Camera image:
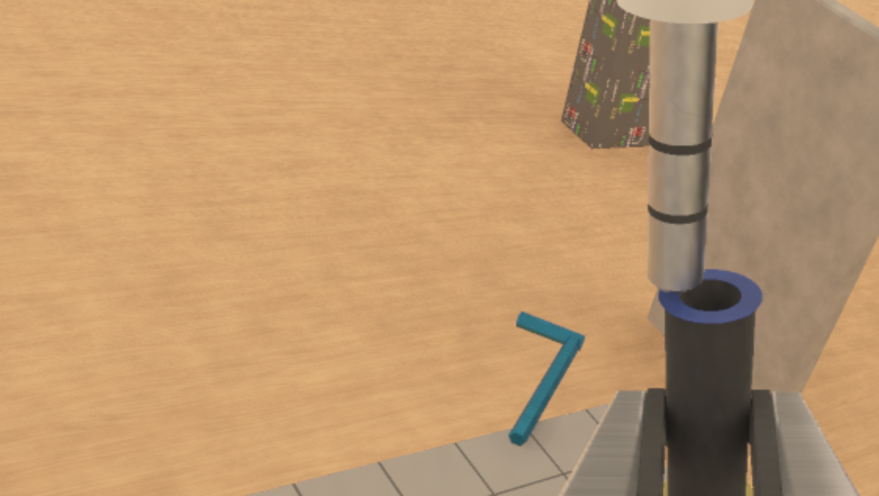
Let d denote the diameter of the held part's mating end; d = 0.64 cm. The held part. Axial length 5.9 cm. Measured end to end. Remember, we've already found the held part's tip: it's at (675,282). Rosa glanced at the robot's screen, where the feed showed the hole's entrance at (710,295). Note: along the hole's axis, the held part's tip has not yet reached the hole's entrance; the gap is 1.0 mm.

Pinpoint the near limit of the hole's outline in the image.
(710,311)
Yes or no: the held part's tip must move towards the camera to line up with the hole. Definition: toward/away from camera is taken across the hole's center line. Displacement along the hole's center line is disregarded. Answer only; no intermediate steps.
Yes
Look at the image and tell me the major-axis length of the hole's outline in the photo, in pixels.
62 px
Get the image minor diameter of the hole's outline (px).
32 px
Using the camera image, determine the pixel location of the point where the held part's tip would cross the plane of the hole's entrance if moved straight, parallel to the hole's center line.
(675,290)
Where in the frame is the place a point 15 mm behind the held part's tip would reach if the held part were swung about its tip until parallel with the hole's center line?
(674,154)
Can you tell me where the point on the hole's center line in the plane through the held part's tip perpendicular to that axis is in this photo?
(710,287)
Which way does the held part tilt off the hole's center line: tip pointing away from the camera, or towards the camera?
Away
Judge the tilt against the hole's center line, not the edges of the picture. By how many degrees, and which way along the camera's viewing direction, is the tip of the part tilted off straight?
2° away from the camera
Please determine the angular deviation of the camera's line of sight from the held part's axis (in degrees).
58°
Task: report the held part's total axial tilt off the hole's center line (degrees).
3°
